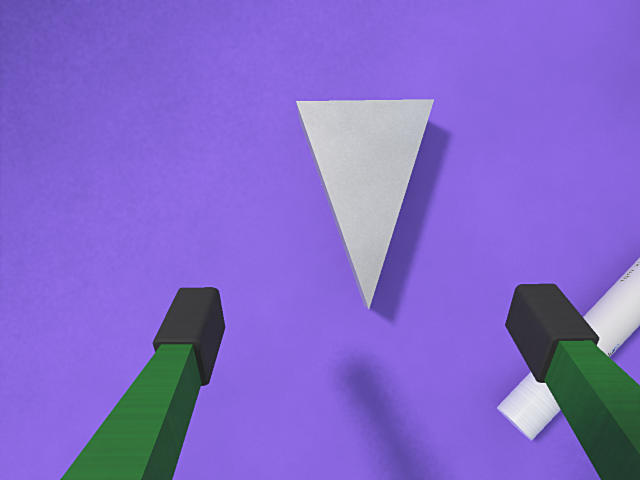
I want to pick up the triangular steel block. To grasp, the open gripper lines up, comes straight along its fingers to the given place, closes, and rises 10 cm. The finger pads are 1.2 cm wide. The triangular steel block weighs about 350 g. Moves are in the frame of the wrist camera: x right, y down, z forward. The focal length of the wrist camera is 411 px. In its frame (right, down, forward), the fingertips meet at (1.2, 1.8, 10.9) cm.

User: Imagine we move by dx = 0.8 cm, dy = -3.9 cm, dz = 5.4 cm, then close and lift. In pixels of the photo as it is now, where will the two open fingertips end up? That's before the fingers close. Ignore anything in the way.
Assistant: (275, 188) and (466, 186)

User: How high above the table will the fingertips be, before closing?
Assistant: 1.8 cm

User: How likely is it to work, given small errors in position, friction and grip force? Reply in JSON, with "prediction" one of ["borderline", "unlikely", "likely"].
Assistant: {"prediction": "borderline"}

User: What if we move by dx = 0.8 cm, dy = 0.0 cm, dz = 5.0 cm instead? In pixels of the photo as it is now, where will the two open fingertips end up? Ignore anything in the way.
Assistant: (274, 287) and (470, 285)

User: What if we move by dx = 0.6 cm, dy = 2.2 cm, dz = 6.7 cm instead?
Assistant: (274, 334) and (451, 333)

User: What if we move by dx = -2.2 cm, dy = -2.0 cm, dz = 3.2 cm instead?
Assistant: (180, 236) and (401, 233)
